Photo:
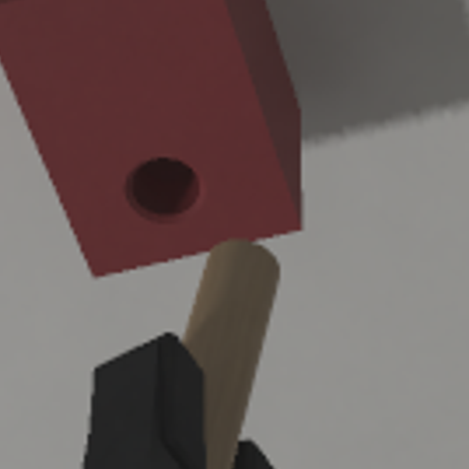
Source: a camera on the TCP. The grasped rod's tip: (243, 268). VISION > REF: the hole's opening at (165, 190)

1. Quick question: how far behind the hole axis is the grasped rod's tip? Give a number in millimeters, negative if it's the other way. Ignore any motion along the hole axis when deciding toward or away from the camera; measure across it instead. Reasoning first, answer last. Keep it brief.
Tip at (243, 268), hole at (165, 190)
Gap along the axis ≈ 26.8 mm
Pushed straight in, it lands at (248, 144)
Its miss has a component of 51.9 px toward the viewer
Scale that way ≈ 6.58 px/mm
Offset = 51.9 / 6.58 = 7.9 mm
So: -7.9

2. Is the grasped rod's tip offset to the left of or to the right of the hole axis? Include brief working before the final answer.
Tip at (243, 268), hole at (165, 190)
Gap along the axis ≈ 26.8 mm
Pushed straight in, it lands at (248, 144)
Its miss has a component of 79.6 px to the right
Scale that way ≈ 7.78 px/mm
Offset = 79.6 / 7.78 = 10.2 mm
So: right

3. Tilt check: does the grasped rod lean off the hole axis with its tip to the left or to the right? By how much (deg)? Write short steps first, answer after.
Tip at (243, 268)
20 mm back along its center line: (208, 394)
If it were straight, that would be at (239, 380)
The difference has a component of 28.9 px to the left
At about 9.58 px/mm, that's 28.9 / 9.58 = 3.0 mm
Its tail end leans asin(3.0 / 20) = 9° that way, so its tip points to the right
So: 9° right

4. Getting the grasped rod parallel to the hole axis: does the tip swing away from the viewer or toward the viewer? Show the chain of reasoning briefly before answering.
If it were straight, the grasped rod would be seen about 36° from end-on
It's seen about 44° from end-on
Its tail end leans 44 - 36 = 8° away from the viewer, so its tip points toward the viewer
So: away
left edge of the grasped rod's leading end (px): (206, 261)
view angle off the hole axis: 33°
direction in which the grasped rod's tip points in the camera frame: [0.21, -0.65, 0.73]
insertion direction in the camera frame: [0.05, -0.57, 0.82]
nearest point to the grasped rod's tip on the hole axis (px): (150, 315)
